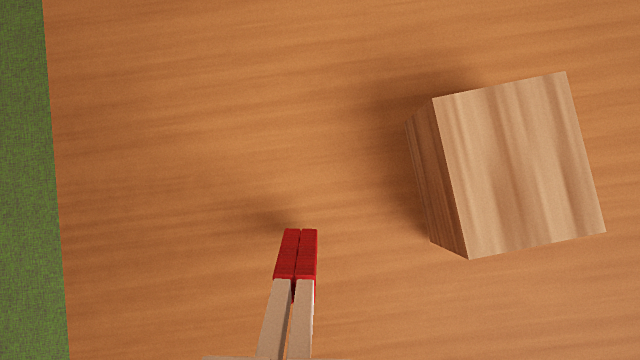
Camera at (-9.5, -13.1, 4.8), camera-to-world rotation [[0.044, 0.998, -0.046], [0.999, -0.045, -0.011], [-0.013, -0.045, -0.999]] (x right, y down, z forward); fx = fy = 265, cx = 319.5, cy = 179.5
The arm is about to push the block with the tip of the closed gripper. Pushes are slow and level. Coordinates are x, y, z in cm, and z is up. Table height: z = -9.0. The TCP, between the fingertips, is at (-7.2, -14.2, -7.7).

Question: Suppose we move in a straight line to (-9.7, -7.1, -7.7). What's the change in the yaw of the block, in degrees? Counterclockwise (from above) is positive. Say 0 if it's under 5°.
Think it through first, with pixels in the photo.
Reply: The push goes from (301, 240) to (450, 181).
In the photo, it goes mostly right.
The center of mass is at (488, 168). Projected to the push's height, it's at (481, 169).
The push's line passes through the center of mass.
Pushing right, through the center of mass, slides it with almost no turn.
Answer: 0
